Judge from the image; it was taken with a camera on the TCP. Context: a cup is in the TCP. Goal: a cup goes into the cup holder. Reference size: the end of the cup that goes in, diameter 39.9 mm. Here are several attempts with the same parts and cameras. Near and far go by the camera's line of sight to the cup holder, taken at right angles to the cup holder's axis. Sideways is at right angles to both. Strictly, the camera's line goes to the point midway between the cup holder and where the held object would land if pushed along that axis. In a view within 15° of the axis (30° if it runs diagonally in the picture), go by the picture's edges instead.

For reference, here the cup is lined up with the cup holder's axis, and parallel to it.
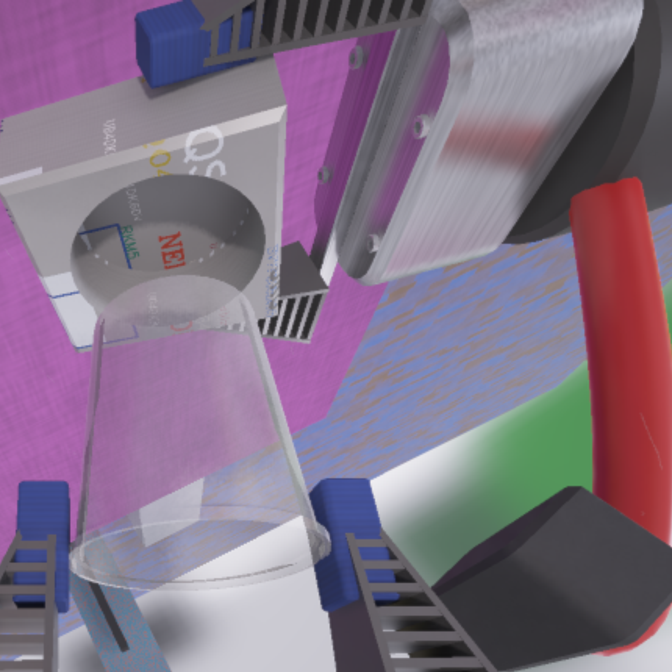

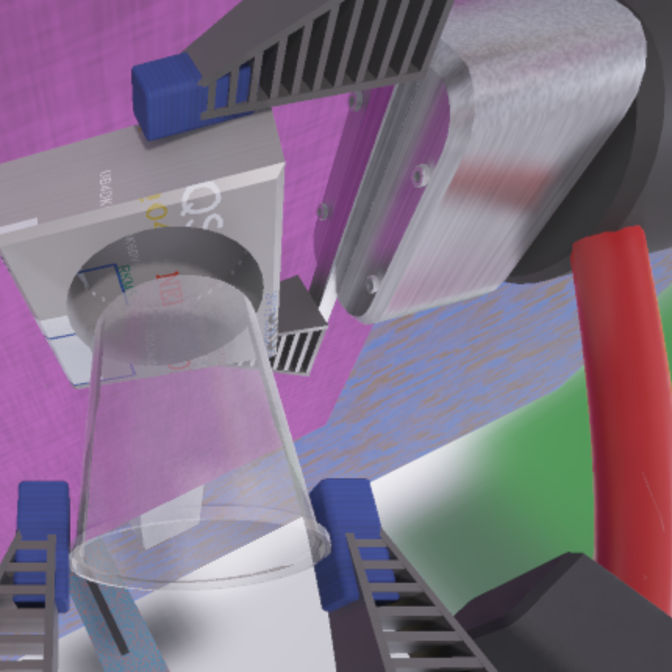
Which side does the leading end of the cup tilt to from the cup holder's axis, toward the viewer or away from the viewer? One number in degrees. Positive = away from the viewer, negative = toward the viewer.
0

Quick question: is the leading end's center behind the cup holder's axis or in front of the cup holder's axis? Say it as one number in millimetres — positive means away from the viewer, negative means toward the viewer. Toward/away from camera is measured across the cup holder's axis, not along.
-3.8

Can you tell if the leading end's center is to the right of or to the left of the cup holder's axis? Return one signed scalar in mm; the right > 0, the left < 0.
2.1

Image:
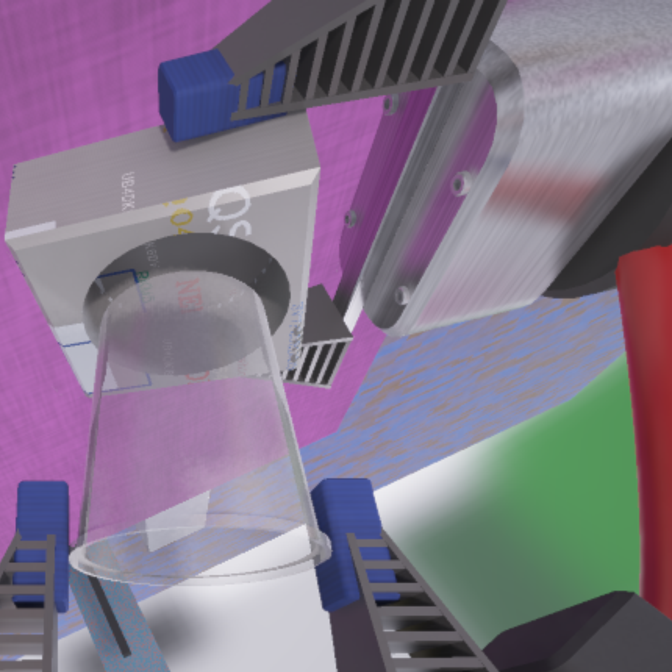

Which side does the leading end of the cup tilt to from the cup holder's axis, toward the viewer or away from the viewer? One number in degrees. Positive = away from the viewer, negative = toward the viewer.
-3

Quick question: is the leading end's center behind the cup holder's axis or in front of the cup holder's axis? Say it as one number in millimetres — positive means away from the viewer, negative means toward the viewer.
-2.7

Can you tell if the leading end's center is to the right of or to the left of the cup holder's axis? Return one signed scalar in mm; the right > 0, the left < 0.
-0.9

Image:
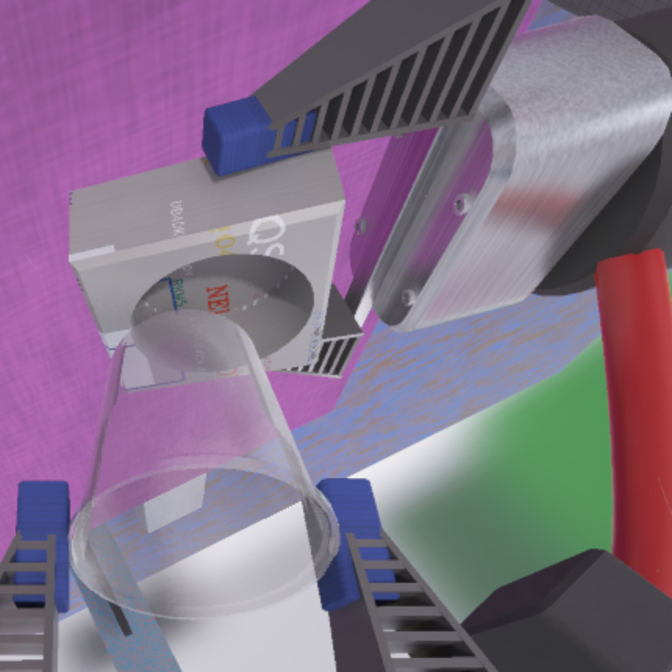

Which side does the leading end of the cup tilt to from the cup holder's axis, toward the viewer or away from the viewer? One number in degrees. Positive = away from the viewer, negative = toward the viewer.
20

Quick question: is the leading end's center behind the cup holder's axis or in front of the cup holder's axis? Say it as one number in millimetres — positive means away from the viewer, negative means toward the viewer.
-6.5

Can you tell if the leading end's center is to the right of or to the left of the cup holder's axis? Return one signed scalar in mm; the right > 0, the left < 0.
-11.7

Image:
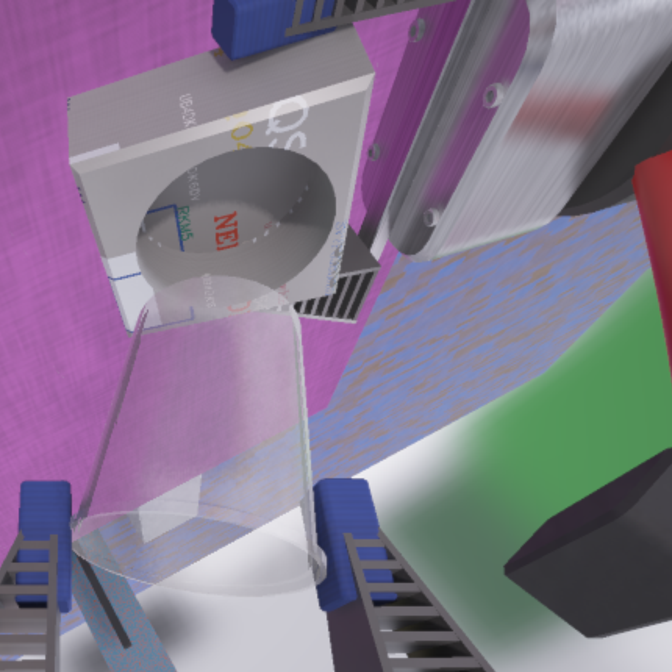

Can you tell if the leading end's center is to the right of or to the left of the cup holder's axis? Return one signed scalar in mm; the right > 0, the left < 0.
-8.7

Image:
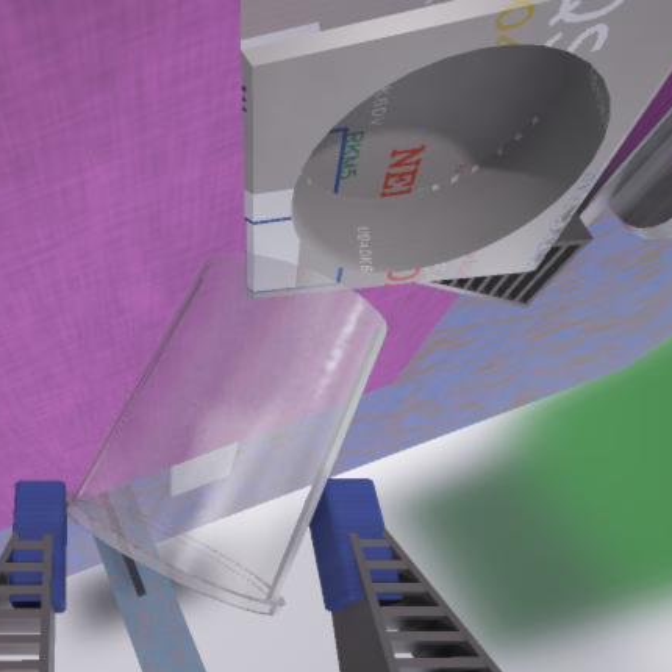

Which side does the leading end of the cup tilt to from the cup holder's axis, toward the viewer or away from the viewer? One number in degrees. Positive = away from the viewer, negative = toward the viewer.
-11

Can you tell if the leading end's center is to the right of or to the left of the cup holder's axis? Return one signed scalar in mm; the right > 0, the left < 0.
-27.5

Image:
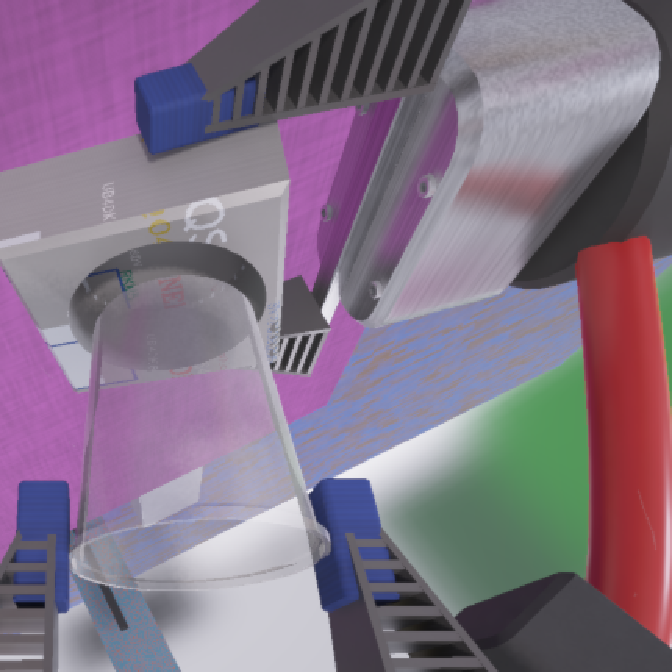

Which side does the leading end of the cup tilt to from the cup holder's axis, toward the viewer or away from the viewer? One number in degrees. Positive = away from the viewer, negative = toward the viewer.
2

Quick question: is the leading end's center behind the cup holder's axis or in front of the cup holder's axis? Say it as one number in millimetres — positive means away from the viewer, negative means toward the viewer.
-5.2

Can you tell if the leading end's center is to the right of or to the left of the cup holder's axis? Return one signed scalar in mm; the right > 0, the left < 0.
1.5

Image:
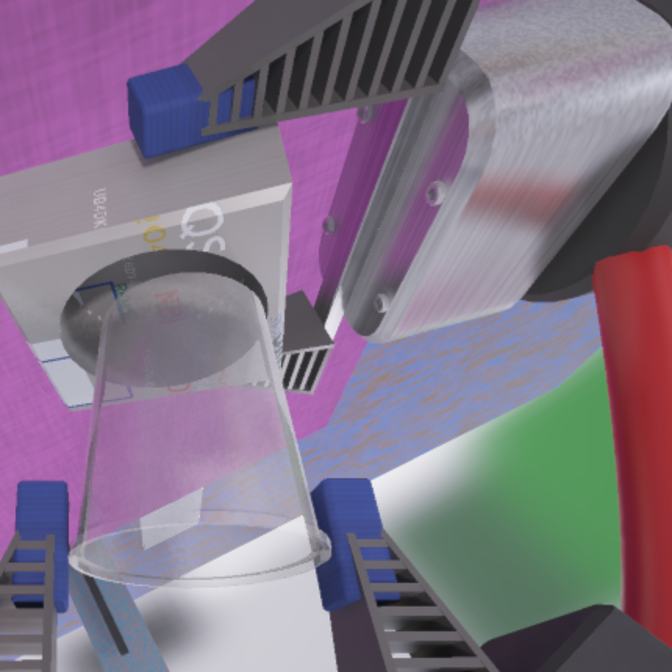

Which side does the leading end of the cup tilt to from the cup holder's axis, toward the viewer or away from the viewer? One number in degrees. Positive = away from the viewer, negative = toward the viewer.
-1

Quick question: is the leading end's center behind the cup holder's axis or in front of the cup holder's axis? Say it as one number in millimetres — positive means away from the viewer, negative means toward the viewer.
-1.1

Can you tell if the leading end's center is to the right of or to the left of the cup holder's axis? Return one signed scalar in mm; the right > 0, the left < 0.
4.8
